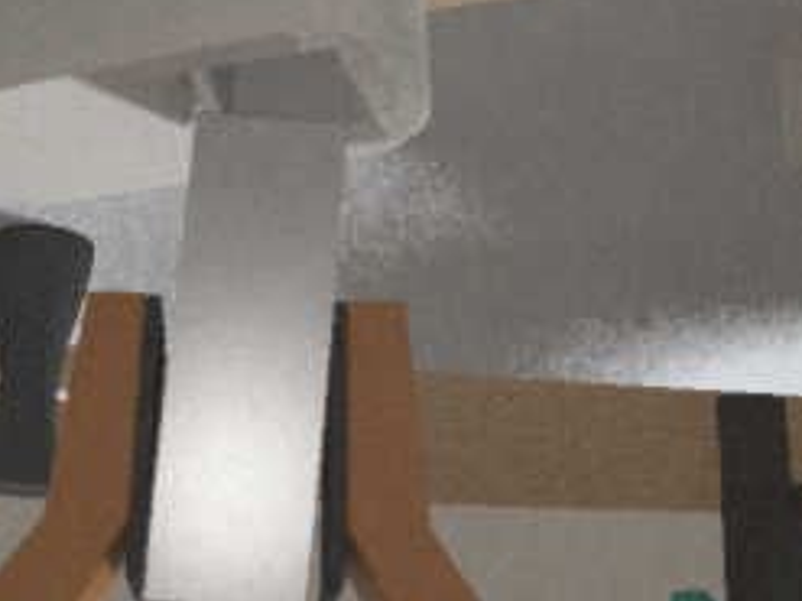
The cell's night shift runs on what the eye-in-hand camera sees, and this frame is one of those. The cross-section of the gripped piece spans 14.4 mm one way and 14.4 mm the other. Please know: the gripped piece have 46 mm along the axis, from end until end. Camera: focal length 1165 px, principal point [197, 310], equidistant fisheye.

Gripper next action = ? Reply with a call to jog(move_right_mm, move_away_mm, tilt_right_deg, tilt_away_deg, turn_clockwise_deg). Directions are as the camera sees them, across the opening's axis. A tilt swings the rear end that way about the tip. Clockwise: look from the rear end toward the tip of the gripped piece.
jog(0.2, 0.8, 4, -11, -23)

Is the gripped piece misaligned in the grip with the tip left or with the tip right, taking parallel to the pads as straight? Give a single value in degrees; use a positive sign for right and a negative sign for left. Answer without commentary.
4

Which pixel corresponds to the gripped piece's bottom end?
[270, 138]

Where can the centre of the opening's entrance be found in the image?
[273, 110]

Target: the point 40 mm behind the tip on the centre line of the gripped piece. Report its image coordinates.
[230, 542]

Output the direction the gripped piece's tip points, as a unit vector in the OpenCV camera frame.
[0.10, -0.98, 0.15]

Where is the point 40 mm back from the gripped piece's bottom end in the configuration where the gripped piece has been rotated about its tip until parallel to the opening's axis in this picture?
[258, 539]

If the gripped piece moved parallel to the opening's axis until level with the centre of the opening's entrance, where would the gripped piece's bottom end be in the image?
[271, 106]
